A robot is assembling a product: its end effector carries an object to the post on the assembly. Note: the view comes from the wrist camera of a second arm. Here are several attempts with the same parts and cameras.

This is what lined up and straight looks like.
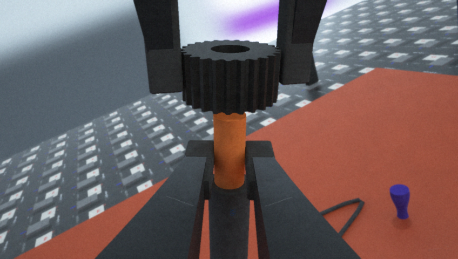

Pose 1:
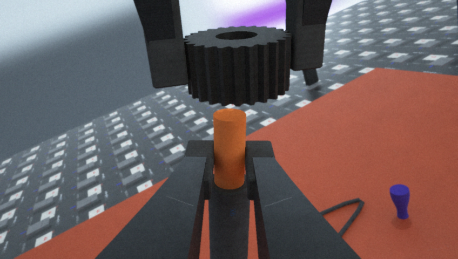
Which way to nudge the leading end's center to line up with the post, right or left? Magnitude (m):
Left, 0.0026 m
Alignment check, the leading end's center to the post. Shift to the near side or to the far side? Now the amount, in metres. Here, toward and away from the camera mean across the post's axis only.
Far side, 0.0046 m
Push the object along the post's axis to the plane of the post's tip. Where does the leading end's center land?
x=237, y=120

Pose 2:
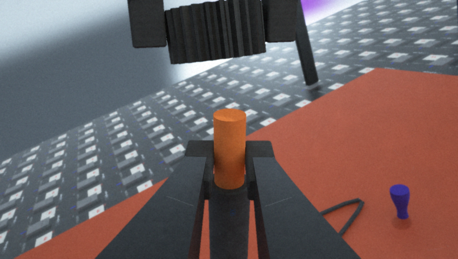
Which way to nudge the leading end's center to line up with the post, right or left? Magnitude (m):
Right, 0.0036 m
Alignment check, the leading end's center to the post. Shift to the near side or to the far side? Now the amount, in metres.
Near side, 0.0042 m
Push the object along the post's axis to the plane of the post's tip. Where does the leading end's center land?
x=218, y=109

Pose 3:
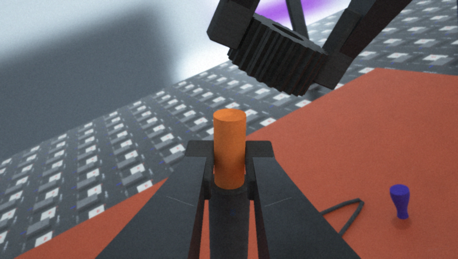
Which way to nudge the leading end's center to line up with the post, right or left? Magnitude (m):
Left, 0.0116 m
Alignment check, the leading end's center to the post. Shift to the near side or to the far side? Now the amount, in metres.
Near side, 0.0120 m
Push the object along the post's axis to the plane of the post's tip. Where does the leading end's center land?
x=264, y=102

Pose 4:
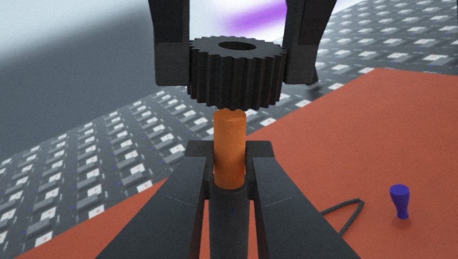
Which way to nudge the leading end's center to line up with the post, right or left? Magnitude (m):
Left, 0.0011 m
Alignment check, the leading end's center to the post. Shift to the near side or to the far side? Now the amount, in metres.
Near side, 0.0021 m
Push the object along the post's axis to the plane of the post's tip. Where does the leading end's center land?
x=233, y=112

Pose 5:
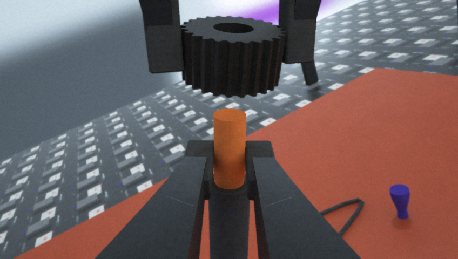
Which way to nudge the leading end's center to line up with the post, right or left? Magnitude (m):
Left, 0.0002 m
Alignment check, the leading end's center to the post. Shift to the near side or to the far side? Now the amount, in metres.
Near side, 0.0003 m
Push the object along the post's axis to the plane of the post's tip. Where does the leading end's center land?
x=230, y=114
